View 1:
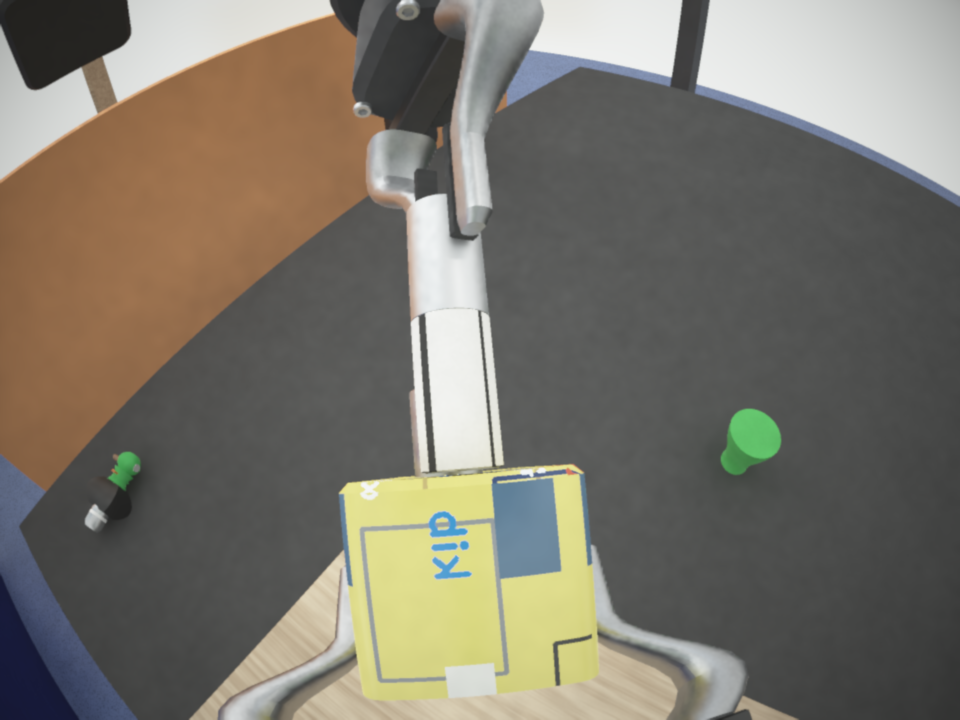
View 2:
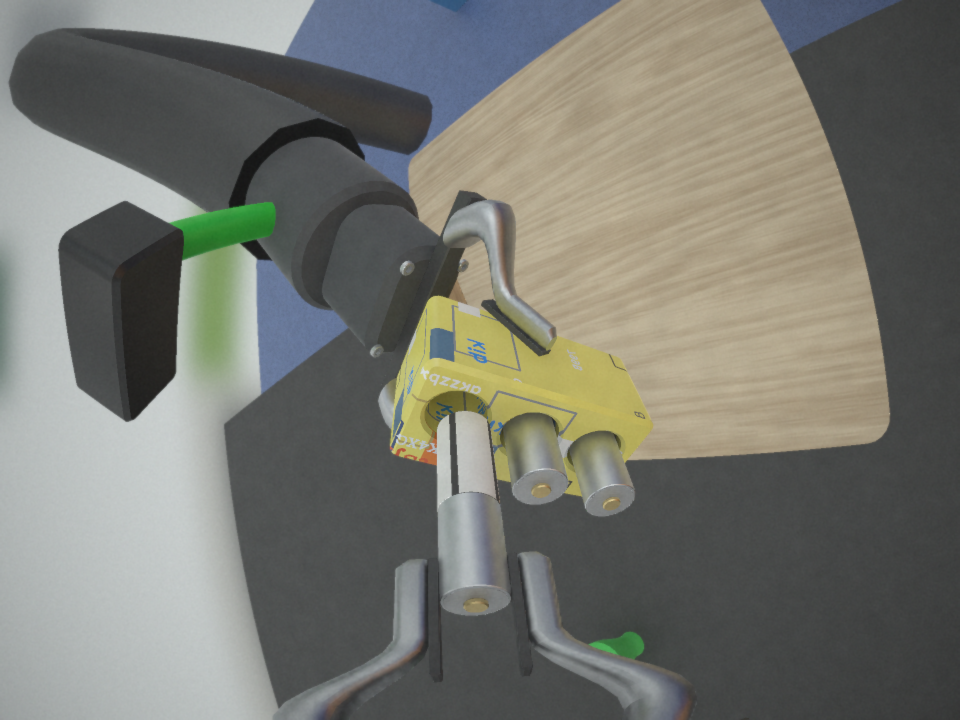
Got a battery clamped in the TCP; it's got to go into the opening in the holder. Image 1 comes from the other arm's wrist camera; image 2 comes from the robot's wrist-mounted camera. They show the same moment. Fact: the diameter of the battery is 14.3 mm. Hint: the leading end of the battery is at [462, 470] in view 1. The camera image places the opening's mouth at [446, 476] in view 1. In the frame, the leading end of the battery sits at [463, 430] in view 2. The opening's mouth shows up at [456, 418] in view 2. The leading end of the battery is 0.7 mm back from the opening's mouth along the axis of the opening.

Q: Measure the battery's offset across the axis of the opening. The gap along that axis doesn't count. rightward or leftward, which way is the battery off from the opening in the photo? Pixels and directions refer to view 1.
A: rightward
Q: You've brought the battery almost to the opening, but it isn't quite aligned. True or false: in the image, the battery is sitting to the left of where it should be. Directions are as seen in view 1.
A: False
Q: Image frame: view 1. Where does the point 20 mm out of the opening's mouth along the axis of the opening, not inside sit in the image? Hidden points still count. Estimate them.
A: [436, 358]
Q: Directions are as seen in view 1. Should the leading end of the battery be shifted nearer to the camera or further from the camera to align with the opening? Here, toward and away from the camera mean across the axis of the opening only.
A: nearer
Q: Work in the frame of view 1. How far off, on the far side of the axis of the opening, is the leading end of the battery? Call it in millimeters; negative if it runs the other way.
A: +3.2
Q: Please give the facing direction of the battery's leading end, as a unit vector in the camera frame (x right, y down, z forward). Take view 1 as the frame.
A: [0.09, 0.97, -0.22]
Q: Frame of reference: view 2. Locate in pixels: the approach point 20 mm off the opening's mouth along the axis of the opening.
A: [459, 476]
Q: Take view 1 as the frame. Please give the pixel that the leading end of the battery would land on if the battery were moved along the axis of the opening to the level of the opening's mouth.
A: [462, 474]
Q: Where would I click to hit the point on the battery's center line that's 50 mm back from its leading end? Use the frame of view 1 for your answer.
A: [442, 211]
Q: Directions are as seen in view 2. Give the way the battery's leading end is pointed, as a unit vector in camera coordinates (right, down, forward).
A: [-0.07, -0.58, 0.81]
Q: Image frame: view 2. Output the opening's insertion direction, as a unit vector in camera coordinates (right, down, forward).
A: [-0.07, -0.58, 0.81]
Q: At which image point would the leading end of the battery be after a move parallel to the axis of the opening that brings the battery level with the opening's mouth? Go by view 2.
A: [463, 428]
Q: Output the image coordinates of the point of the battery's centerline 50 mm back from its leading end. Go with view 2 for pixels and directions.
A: [475, 602]
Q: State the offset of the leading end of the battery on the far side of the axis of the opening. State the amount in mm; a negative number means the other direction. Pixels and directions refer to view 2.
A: +3.9
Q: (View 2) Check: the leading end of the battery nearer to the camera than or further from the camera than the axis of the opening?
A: further
